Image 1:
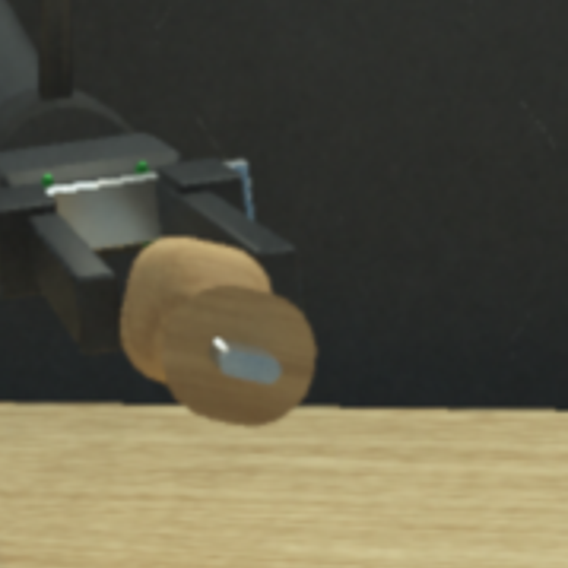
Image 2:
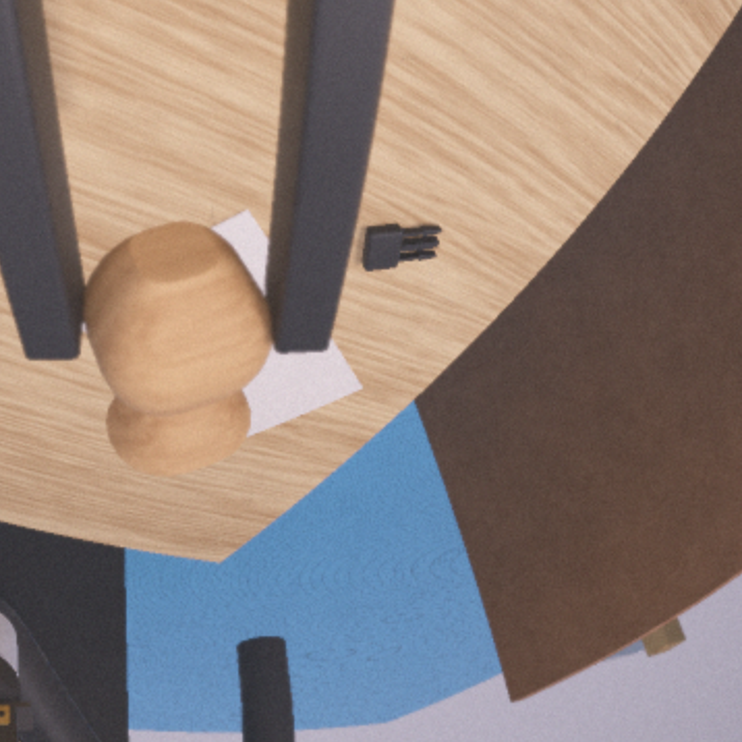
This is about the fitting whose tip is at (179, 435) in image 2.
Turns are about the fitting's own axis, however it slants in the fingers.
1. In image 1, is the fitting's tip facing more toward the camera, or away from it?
toward
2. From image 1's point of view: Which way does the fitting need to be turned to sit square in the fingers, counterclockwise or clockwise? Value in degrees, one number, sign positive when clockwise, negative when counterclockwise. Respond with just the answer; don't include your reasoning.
-20
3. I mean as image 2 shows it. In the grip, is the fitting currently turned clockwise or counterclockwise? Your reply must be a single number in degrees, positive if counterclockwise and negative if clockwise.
20
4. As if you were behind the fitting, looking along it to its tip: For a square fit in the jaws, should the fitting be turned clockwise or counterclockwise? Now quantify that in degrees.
20 deg clockwise
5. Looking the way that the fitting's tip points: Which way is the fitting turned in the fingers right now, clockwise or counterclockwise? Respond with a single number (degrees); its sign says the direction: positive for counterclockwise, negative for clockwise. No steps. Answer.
20
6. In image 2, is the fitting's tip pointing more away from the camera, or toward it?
away
